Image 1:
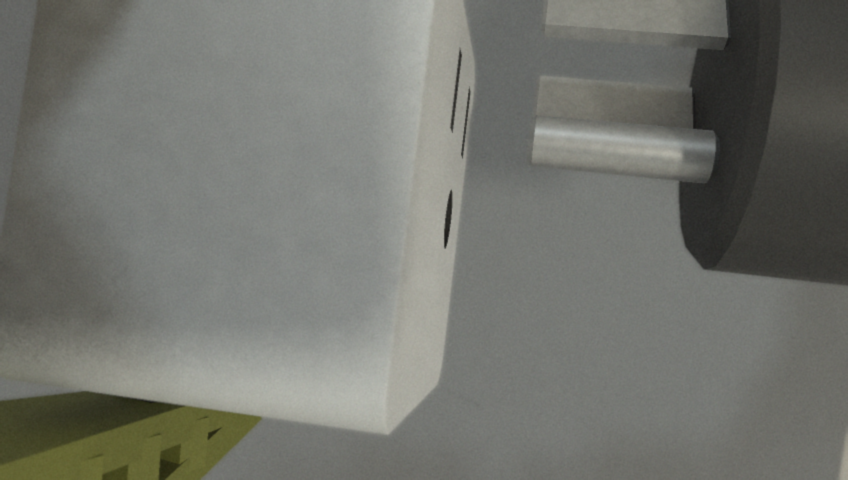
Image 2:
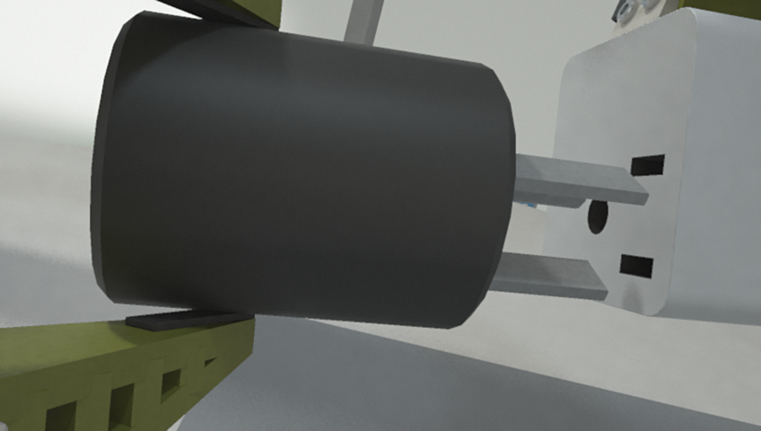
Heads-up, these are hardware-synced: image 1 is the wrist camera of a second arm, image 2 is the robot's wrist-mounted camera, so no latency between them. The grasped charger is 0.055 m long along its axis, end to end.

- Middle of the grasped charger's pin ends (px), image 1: [534, 94]
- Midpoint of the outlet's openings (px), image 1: [455, 159]
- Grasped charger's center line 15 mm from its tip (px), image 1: [692, 107]
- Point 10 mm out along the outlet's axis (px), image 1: [558, 169]
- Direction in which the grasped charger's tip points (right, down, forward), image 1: [-0.99, -0.11, 0.13]
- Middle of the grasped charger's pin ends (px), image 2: [599, 213]
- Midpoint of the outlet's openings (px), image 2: [619, 215]
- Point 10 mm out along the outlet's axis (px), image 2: [550, 206]
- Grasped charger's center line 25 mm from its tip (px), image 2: [399, 189]
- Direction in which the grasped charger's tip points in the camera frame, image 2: [0.98, 0.11, 0.19]
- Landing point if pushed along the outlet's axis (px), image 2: [650, 219]
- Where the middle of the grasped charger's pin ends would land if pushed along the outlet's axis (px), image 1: [464, 88]
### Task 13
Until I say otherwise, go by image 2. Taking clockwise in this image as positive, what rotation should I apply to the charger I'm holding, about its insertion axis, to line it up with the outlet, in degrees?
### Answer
-29°
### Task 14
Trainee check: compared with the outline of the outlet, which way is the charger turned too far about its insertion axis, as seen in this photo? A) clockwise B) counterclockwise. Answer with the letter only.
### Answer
A
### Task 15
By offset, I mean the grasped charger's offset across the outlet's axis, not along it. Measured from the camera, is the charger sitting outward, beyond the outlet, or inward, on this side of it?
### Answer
Inward
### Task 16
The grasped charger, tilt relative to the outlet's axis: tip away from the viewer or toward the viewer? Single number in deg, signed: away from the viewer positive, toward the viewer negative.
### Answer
0
